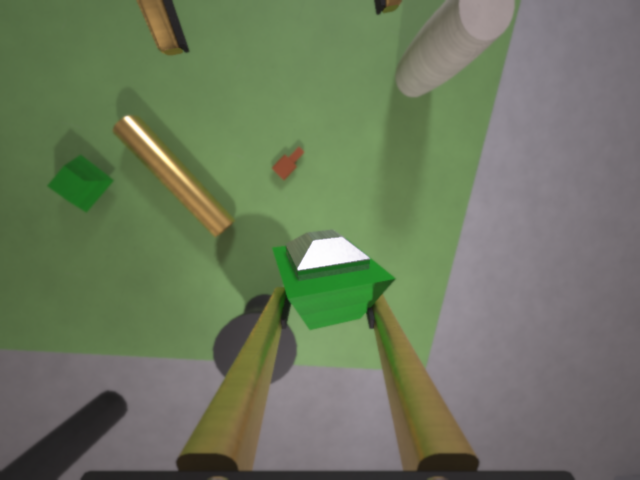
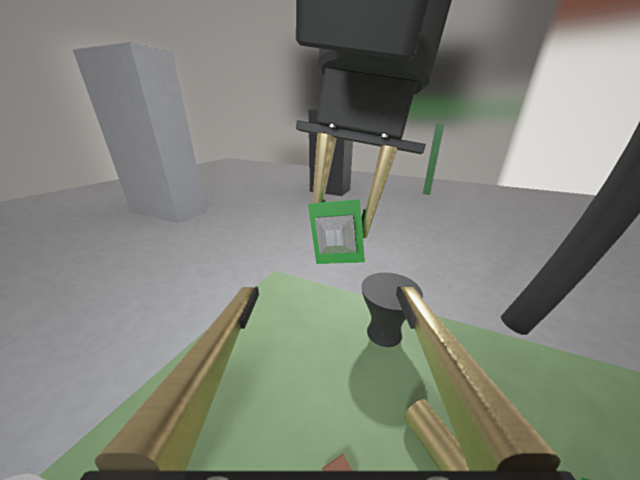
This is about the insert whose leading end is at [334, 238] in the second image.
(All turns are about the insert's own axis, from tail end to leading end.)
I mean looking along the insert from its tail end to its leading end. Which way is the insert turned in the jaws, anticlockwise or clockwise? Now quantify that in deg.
Clockwise, 17.7°
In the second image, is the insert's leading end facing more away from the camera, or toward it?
Toward
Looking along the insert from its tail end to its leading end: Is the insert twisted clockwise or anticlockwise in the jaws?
Clockwise
